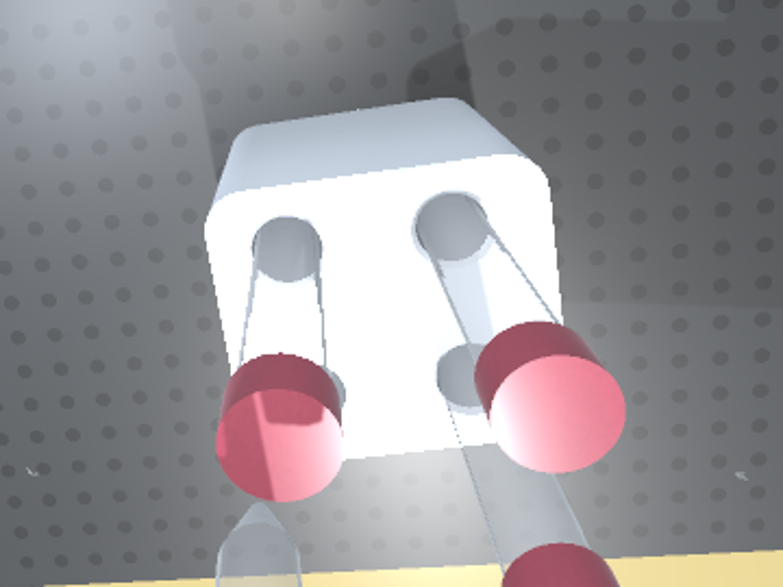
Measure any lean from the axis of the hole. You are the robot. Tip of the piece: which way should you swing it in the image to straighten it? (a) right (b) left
a
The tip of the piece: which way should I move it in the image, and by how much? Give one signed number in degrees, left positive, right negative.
-3°
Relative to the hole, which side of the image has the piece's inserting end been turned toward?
Left
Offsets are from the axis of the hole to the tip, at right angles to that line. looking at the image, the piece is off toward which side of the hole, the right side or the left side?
the left side
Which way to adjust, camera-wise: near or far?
Near.
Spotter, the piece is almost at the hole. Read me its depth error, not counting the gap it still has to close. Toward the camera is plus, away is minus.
-3.9 mm
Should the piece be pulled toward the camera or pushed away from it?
pulled
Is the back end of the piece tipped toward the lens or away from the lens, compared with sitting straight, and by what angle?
Toward the lens, 10°
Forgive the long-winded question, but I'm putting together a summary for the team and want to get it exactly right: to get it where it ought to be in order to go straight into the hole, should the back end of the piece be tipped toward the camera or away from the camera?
Away
